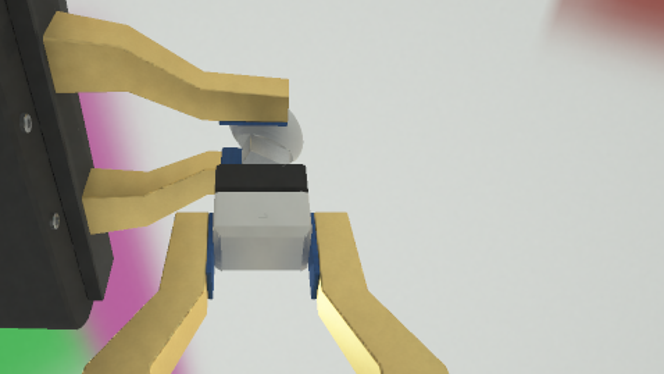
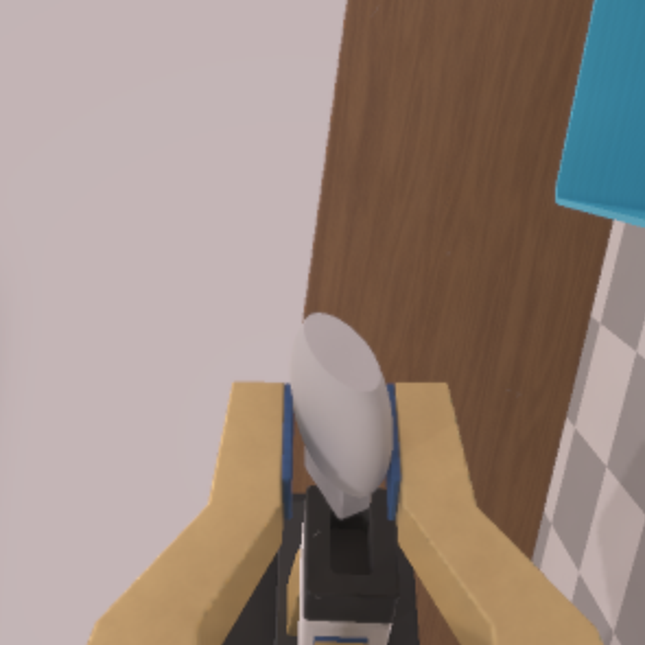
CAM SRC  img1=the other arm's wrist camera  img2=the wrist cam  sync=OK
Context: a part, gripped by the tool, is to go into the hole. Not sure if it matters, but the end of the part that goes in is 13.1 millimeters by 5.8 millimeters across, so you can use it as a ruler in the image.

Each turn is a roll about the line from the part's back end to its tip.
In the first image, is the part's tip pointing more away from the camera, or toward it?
toward

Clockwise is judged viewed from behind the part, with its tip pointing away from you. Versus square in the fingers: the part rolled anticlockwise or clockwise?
anticlockwise

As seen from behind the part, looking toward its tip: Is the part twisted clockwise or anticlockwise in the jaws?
anticlockwise
